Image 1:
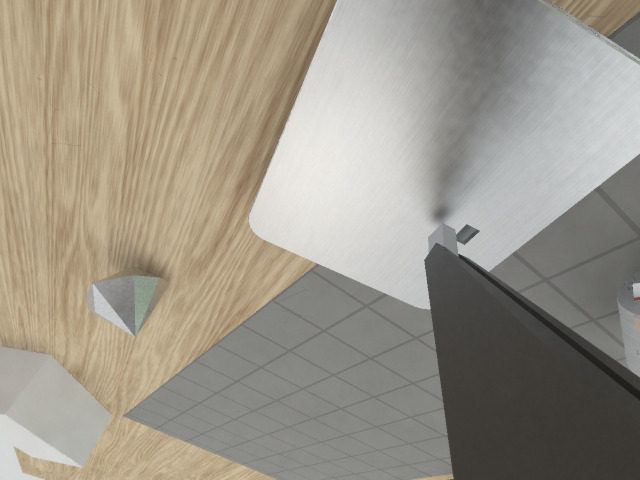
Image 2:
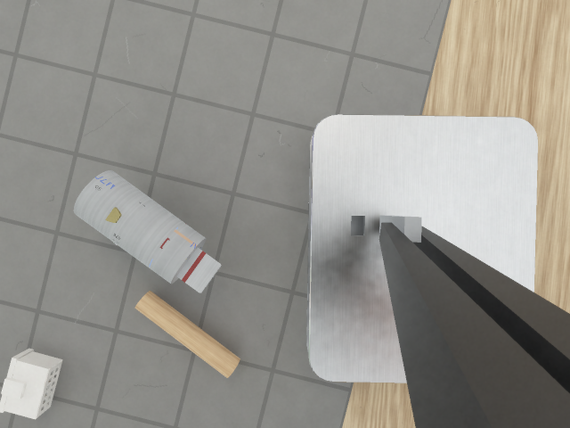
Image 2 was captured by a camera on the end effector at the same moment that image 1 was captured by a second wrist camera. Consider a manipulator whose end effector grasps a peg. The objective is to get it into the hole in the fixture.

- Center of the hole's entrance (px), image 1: (465, 234)
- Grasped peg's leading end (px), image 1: (441, 233)
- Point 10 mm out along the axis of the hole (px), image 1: (468, 256)
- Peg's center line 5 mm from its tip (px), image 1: (442, 244)
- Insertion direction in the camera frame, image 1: [0.18, -0.68, 0.71]
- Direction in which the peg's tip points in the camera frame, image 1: [0.18, -0.68, 0.71]
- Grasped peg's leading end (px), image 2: (386, 225)
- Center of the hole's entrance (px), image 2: (357, 225)
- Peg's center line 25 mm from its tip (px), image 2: (412, 229)
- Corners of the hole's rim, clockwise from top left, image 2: (351, 215), (365, 215), (364, 235), (350, 235)
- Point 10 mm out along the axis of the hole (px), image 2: (364, 227)
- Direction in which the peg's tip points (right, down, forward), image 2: [0.01, -0.01, 1.00]
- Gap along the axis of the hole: 4.6 mm
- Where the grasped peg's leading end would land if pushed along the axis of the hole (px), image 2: (382, 224)
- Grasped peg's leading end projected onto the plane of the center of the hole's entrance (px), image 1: (440, 224)

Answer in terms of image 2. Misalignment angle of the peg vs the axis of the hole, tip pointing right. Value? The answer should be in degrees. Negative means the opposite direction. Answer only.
0.0

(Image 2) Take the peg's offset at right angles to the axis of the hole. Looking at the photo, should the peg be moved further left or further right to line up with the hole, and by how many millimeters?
Further left, 9.4 mm

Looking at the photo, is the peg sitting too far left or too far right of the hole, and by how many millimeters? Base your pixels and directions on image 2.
Too far right, 9.4 mm
